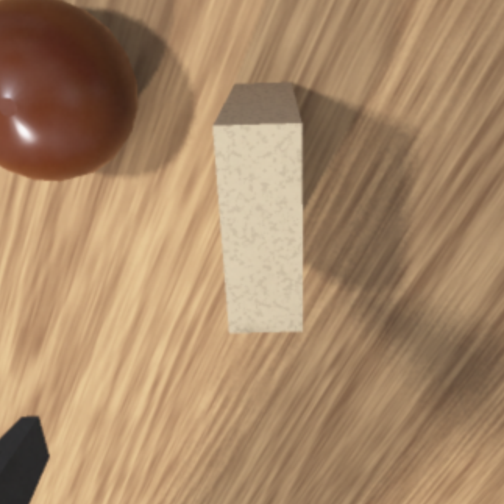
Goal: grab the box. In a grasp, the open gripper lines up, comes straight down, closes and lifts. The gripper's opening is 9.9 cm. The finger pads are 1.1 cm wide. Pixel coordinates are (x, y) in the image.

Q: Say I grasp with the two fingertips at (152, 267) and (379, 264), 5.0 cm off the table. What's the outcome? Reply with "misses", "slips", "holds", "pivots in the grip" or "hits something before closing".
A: holds
